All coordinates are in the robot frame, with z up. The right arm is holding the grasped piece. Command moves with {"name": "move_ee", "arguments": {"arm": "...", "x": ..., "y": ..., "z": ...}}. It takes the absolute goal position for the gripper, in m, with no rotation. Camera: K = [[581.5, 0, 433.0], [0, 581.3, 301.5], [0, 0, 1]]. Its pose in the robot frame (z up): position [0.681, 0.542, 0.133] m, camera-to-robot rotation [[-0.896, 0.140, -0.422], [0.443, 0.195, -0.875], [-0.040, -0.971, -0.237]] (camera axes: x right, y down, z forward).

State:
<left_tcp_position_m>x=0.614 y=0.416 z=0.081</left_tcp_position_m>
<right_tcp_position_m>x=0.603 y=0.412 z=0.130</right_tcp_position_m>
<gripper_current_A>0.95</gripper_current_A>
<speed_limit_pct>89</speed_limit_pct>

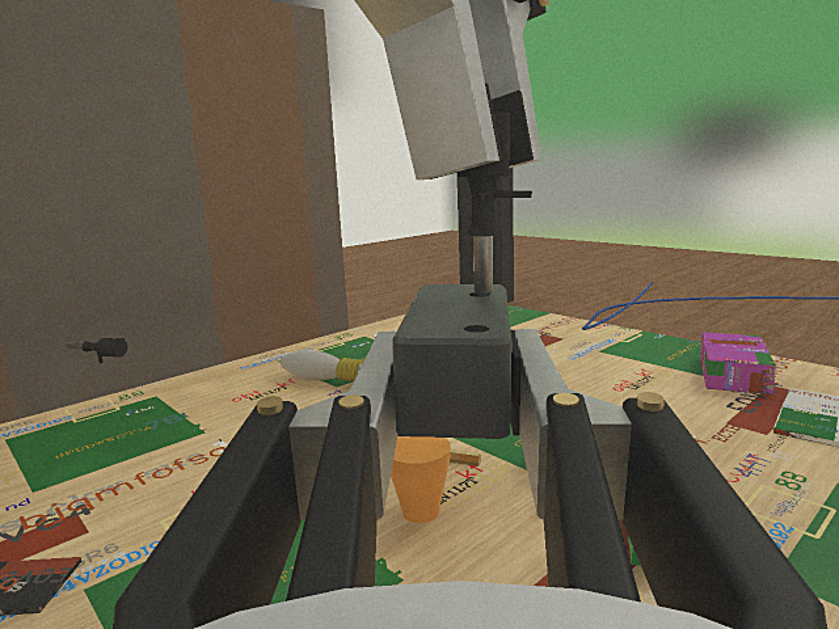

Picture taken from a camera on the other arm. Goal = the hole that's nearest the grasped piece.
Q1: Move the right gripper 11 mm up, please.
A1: {"name": "move_ee", "arguments": {"arm": "right", "x": 0.603, "y": 0.412, "z": 0.141}}
